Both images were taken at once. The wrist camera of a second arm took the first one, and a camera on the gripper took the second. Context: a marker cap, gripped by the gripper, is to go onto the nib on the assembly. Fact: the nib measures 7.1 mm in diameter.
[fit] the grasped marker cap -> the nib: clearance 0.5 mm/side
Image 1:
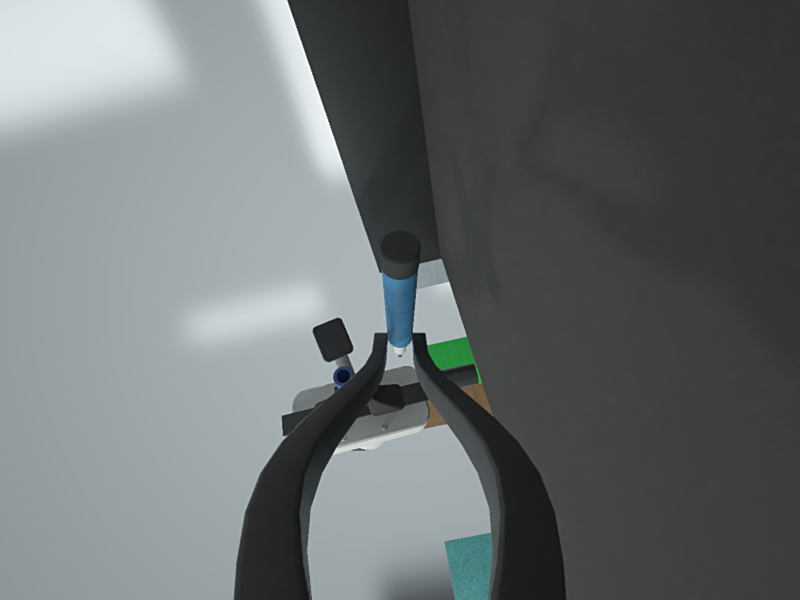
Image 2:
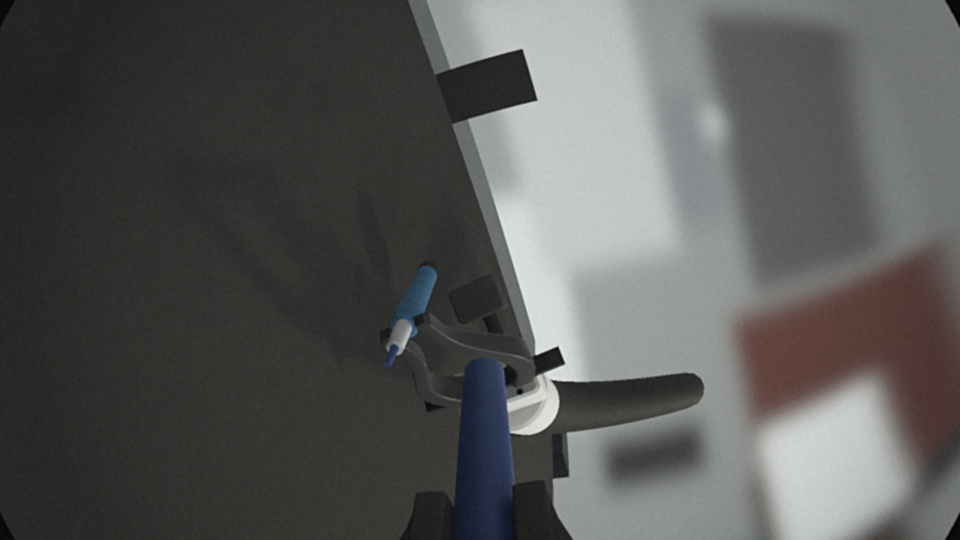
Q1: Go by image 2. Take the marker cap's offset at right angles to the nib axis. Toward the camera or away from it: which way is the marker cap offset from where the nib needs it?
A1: Toward
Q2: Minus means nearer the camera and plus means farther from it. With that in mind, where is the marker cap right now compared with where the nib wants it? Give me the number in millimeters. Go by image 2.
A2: -15 mm
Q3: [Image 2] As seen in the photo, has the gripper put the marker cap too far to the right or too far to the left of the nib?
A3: It has put it too far to the right.
